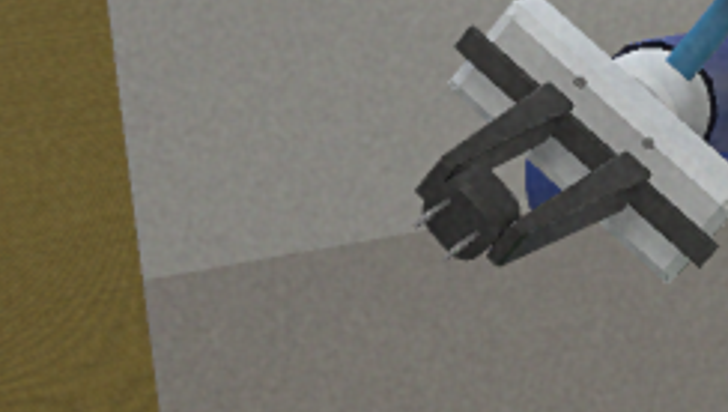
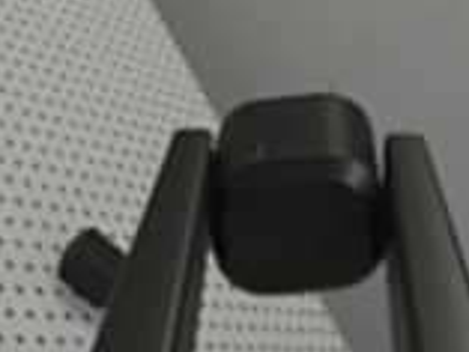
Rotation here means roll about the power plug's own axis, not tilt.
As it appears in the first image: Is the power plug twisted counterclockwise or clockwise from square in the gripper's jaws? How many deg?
8 degrees clockwise
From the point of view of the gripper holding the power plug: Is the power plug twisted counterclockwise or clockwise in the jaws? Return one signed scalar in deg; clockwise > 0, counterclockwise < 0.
-8
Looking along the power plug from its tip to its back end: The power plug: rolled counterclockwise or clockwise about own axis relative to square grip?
clockwise
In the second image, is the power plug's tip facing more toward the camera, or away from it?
away
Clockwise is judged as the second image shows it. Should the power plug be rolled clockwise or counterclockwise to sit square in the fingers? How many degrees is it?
8 degrees clockwise
